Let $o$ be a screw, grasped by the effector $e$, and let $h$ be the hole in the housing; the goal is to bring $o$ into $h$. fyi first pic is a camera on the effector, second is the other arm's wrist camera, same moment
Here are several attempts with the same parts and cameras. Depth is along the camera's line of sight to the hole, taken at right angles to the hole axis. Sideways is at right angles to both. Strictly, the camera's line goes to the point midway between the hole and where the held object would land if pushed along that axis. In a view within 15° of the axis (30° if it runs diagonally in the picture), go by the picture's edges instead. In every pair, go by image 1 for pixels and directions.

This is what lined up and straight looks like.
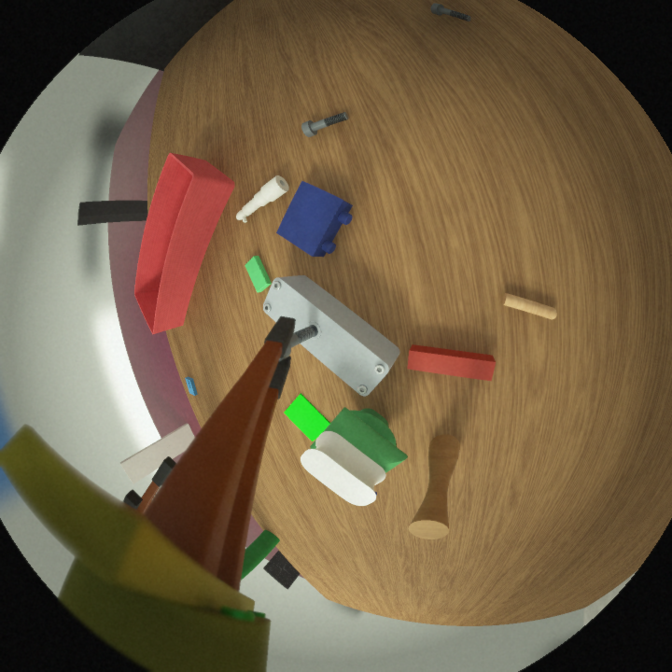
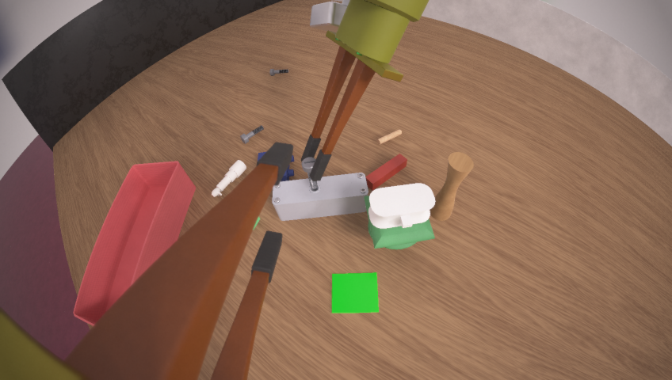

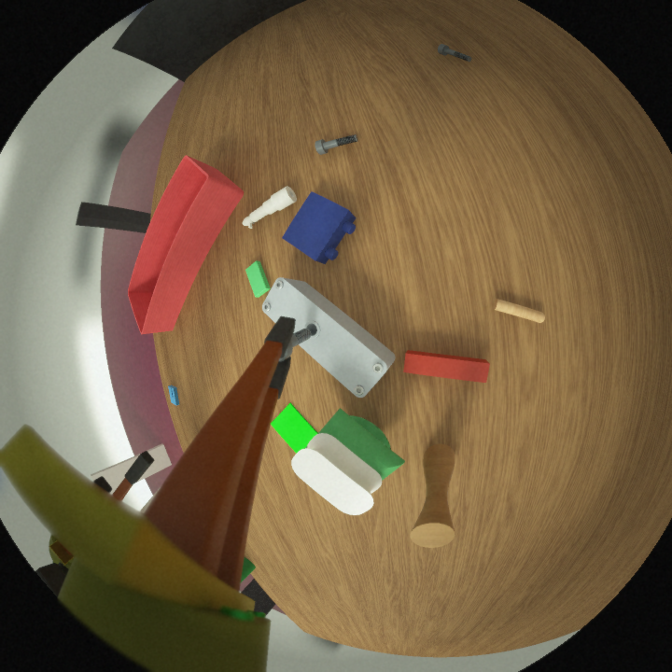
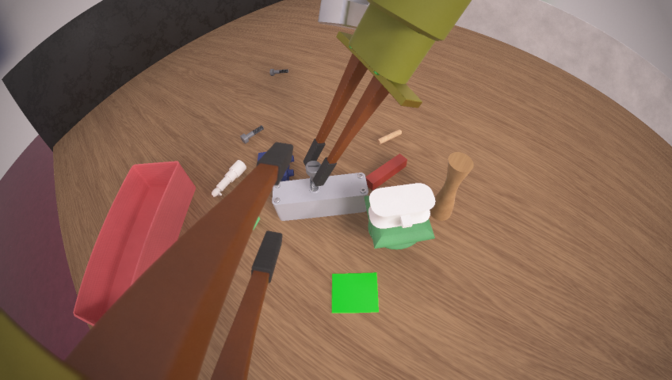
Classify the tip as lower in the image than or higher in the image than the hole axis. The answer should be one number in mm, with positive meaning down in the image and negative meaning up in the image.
2

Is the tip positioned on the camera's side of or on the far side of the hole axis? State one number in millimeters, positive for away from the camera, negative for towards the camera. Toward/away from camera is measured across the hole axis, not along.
2

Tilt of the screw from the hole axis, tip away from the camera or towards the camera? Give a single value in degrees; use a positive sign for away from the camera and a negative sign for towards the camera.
1
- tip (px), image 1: (306, 333)
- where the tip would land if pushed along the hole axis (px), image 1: (309, 333)
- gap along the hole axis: 4 mm

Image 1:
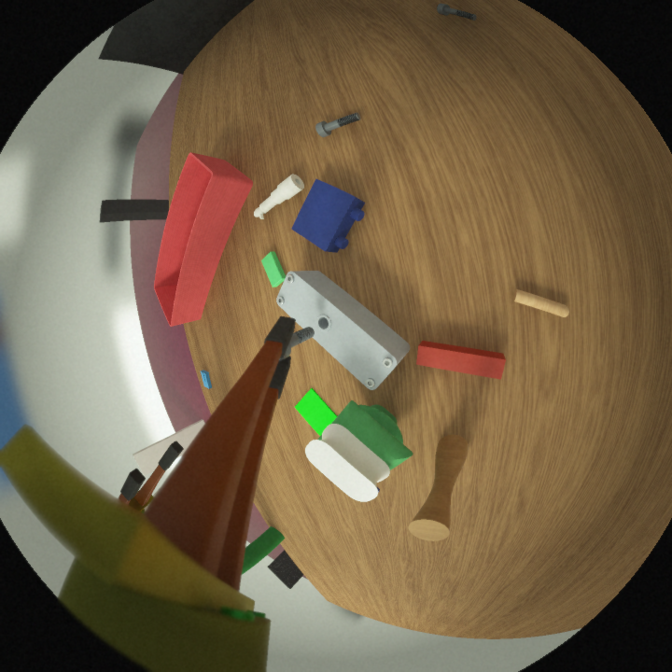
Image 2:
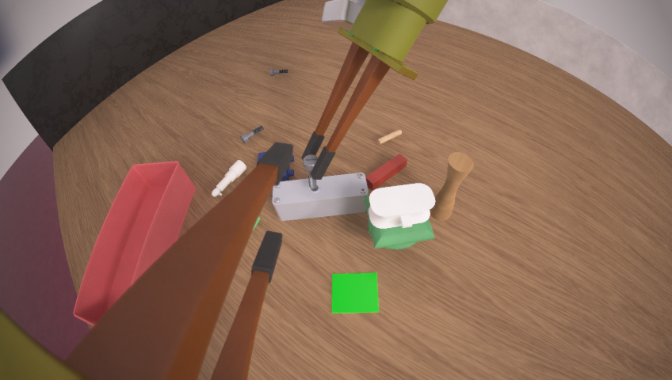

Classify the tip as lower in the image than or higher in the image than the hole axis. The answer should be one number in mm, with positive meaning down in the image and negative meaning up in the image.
3

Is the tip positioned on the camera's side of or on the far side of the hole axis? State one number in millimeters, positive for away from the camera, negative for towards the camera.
5

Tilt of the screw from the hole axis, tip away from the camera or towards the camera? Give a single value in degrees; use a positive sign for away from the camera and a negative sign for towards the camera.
4
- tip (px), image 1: (309, 332)
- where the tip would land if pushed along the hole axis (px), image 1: (319, 328)
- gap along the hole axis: 11 mm

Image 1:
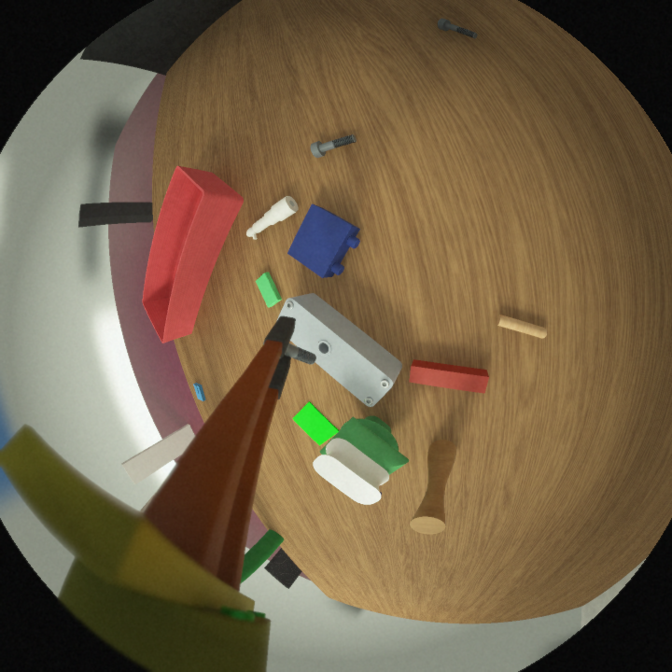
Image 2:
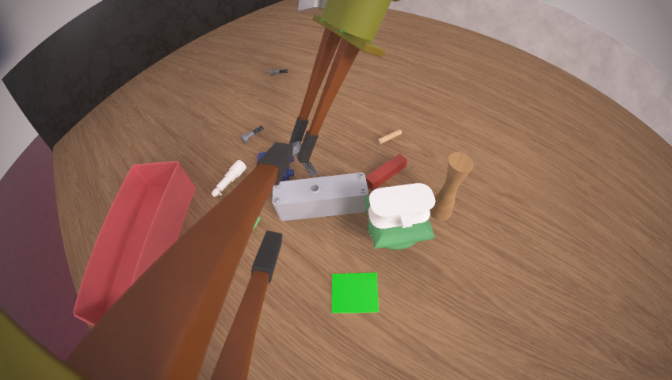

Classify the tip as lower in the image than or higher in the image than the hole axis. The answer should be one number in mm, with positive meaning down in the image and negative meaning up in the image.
2

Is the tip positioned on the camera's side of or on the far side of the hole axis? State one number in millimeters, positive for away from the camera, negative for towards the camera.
-2
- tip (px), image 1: (311, 359)
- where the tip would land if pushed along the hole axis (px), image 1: (326, 349)
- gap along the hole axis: 21 mm
